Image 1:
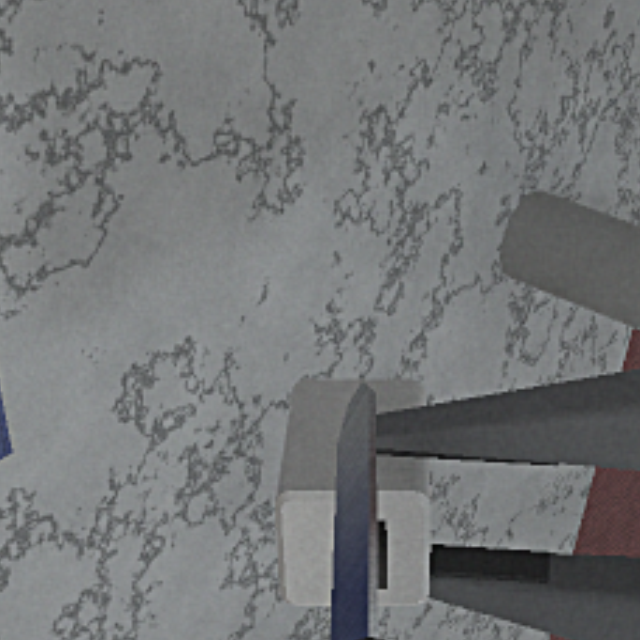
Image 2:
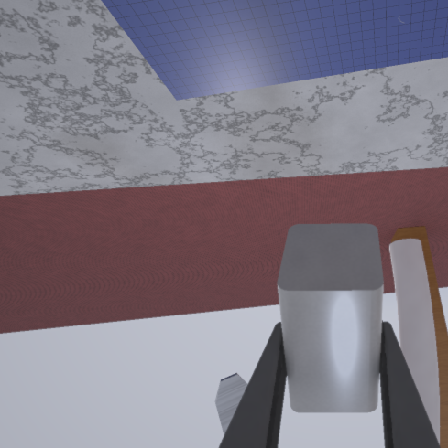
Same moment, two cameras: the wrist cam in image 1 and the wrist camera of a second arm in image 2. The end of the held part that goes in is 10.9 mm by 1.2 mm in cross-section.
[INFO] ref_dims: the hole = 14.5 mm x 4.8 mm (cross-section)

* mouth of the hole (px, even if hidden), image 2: [335, 383]
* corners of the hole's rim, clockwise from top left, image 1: [359, 520], [386, 520], [387, 588], [360, 588]
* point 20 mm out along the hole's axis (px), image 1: [371, 623]
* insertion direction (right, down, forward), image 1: [-0.02, -0.55, 0.83]
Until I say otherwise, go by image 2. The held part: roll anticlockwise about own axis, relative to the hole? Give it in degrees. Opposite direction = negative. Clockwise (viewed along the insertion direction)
-29
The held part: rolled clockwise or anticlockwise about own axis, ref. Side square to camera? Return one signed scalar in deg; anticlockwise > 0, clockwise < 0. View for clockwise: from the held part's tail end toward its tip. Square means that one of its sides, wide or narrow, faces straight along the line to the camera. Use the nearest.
-5
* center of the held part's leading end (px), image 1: [356, 393]
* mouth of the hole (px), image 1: [373, 555]
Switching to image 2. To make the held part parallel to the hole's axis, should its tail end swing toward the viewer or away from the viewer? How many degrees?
away, 2°
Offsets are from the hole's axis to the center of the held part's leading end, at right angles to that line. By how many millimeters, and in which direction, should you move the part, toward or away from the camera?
9.6 mm toward the camera
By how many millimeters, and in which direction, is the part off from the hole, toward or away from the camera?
9.6 mm away from the camera
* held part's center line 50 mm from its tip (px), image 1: [354, 576]
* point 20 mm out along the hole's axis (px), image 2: [336, 425]
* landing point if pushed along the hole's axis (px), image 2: [228, 376]
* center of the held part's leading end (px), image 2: [228, 376]
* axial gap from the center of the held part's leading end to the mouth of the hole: 0.2 mm
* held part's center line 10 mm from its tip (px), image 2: [234, 399]
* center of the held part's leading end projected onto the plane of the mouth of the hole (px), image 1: [356, 393]
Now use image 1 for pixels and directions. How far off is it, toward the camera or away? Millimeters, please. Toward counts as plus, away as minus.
+31.7 mm
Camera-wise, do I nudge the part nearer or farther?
farther
